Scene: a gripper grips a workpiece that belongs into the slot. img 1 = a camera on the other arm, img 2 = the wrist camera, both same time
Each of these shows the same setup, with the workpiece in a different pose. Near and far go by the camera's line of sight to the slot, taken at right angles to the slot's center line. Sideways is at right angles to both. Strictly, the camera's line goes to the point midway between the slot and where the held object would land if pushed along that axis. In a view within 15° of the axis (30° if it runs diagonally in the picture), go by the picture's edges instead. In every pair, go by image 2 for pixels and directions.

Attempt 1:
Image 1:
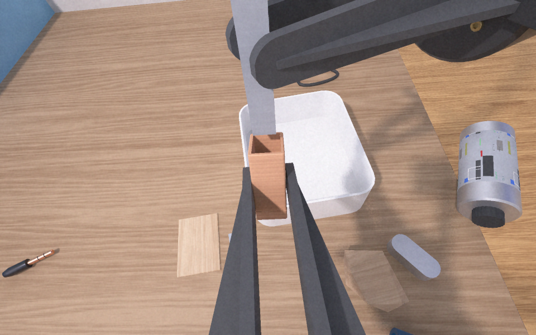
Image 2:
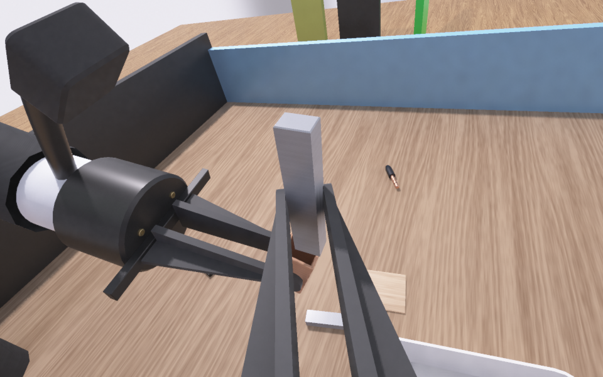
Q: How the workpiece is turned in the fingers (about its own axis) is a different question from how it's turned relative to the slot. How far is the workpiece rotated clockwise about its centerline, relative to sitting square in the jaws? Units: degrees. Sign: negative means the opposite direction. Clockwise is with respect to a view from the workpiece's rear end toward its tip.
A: +26

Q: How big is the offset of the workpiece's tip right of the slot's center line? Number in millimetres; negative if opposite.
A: +3.7

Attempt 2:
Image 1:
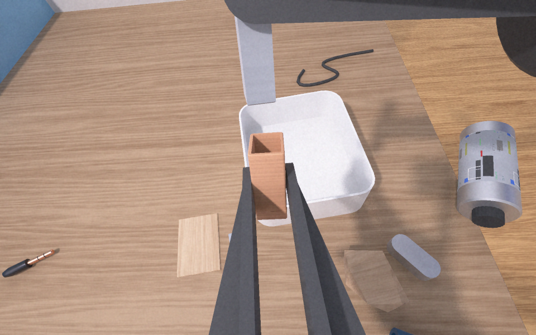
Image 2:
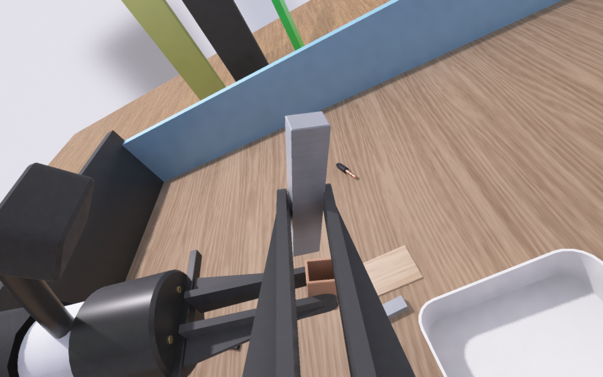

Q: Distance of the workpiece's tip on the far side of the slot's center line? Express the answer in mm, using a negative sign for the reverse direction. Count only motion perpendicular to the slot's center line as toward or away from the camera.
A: +0.1

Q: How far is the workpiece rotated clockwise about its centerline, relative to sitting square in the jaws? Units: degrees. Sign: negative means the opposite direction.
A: -10

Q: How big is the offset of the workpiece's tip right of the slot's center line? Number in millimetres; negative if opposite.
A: -10.3

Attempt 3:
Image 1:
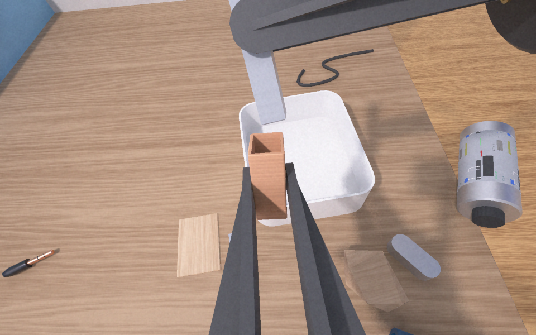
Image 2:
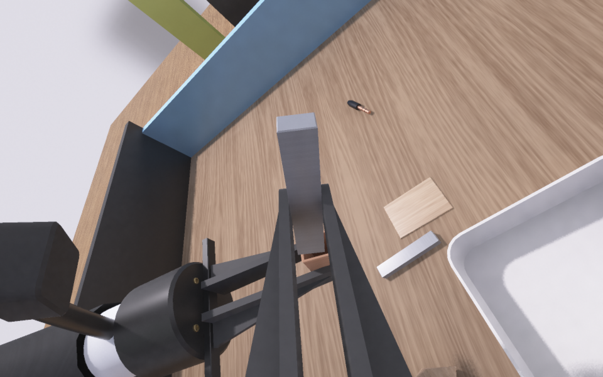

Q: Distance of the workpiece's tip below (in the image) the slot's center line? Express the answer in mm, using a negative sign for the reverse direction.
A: +4.9

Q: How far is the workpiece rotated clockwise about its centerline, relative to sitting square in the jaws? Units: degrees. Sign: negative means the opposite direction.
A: 0

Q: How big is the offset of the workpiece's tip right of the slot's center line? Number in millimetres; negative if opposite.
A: -0.3

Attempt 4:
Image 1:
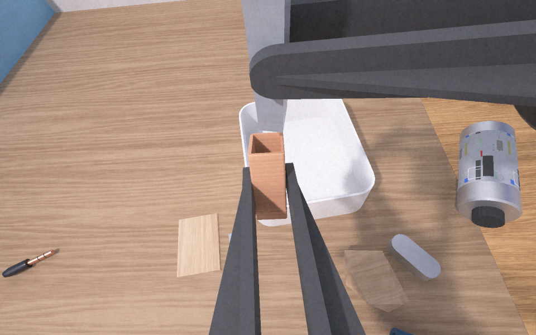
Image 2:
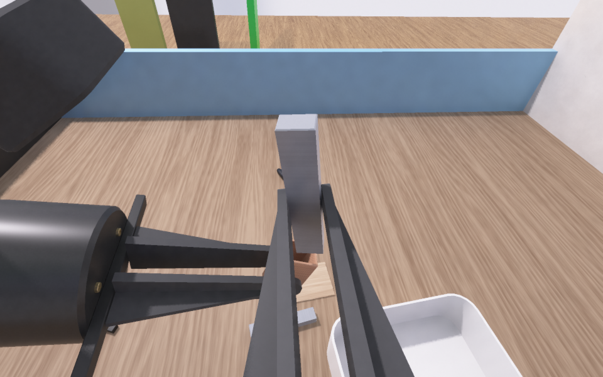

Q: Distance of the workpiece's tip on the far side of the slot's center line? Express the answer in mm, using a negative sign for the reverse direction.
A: -3.5

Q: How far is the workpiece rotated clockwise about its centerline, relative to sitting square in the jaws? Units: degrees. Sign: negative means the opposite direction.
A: +10

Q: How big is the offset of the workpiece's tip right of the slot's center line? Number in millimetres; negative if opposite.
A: +2.2
